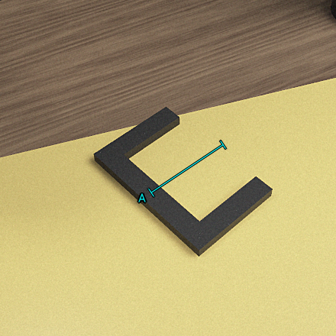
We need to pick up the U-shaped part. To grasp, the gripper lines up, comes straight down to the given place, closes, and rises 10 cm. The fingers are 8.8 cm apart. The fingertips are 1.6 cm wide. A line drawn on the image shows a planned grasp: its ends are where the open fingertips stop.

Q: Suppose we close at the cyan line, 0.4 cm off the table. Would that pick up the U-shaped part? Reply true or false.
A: false
